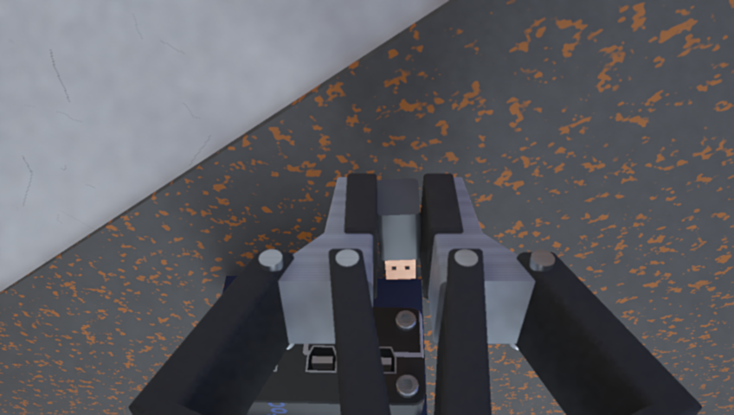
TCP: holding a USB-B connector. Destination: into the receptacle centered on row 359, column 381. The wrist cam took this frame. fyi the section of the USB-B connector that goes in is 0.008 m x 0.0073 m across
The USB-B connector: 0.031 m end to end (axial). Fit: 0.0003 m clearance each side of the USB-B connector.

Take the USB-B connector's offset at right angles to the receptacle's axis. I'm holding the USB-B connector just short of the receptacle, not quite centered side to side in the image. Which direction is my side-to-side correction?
Leftward.
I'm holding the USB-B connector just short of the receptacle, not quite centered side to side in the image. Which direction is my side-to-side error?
Rightward.
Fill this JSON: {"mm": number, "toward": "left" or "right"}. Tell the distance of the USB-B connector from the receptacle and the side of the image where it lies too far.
{"mm": 4.4, "toward": "right"}
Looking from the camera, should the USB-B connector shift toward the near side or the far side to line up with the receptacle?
Near side
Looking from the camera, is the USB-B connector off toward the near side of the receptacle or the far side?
Far side
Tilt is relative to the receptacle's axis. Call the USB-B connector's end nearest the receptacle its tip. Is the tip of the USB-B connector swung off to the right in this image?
Yes.
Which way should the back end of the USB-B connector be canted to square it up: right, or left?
It should be canted right.
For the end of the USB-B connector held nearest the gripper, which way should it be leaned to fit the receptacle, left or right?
right
